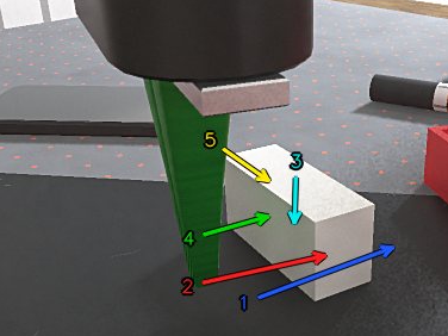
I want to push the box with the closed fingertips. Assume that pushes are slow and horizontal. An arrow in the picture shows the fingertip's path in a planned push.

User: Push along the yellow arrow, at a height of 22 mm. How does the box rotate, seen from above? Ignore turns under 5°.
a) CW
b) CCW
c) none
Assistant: c
